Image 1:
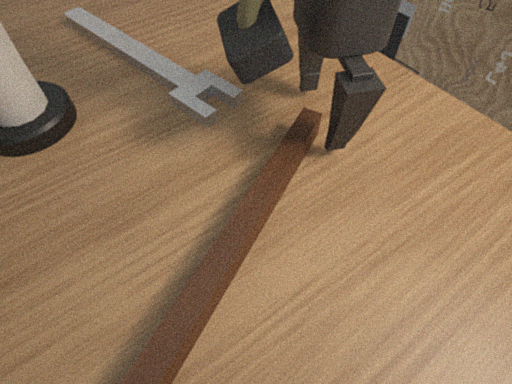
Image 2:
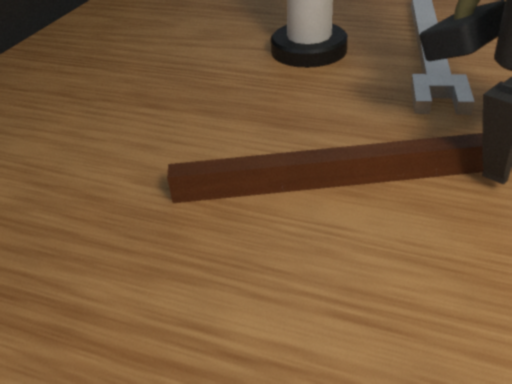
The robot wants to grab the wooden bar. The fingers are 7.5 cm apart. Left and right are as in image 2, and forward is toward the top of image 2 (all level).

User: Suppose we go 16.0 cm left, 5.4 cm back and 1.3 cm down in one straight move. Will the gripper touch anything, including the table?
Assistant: Yes.
